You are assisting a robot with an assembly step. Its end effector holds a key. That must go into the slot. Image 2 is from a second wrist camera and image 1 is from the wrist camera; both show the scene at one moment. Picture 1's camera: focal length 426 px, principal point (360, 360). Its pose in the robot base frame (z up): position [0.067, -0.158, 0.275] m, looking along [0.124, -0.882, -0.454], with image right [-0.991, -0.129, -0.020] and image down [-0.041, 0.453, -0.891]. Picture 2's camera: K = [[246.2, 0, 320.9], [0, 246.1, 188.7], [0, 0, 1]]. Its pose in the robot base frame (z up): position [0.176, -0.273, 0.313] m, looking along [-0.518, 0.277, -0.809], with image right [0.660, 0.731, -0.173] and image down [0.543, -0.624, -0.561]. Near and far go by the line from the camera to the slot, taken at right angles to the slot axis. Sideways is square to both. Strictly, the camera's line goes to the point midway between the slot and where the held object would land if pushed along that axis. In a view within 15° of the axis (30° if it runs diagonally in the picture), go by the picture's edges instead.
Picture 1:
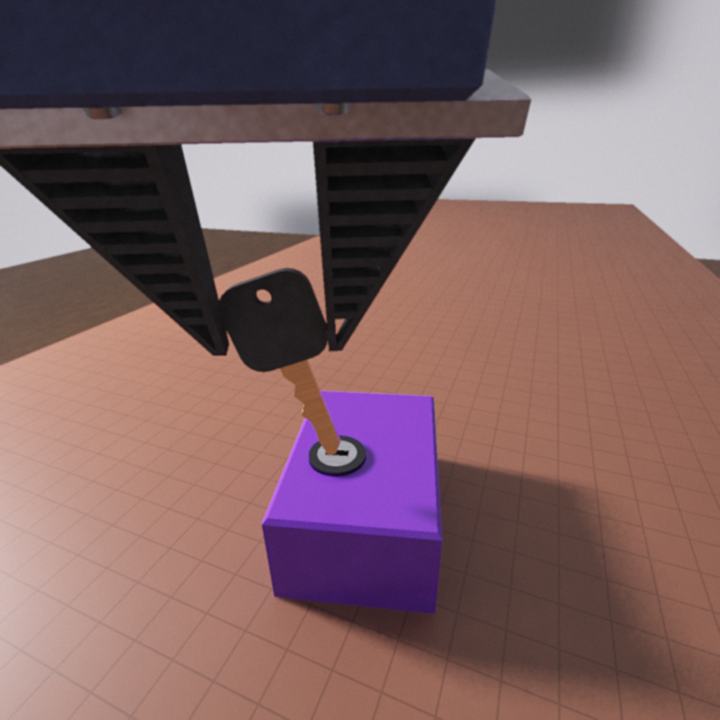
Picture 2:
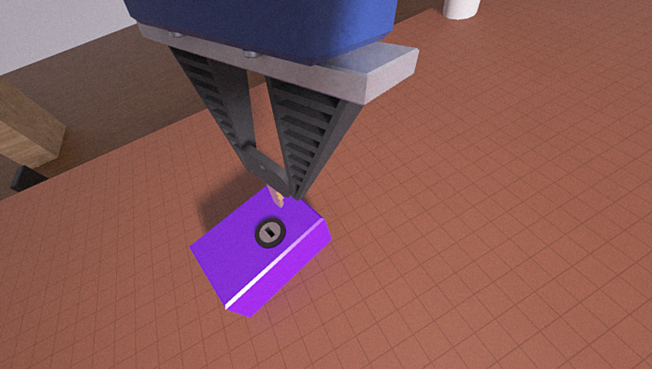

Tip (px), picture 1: (331, 452)
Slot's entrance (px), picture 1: (337, 452)
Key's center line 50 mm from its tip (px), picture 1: (264, 297)
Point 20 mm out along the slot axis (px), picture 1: (334, 403)
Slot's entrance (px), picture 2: (269, 232)
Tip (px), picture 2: (280, 205)
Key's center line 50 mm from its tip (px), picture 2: (266, 165)
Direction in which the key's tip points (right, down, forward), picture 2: [-0.03, 0.38, 0.92]
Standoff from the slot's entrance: 1.21 cm
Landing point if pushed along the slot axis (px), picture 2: (286, 215)
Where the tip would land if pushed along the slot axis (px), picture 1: (333, 483)
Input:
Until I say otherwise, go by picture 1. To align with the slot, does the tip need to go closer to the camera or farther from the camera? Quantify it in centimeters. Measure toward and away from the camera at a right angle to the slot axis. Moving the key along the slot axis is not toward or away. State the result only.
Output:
Farther, 1.45 cm
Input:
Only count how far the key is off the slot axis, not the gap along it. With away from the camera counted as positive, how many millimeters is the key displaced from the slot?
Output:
-14.5 mm
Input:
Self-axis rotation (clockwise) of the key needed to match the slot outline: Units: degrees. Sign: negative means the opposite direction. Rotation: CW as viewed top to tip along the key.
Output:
10
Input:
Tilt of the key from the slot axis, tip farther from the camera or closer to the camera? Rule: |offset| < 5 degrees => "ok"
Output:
ok
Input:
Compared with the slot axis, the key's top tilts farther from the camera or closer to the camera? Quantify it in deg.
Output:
Farther, 3 degrees
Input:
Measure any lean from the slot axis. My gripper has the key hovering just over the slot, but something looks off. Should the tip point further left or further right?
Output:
Further left.
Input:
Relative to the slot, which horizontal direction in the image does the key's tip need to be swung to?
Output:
Left
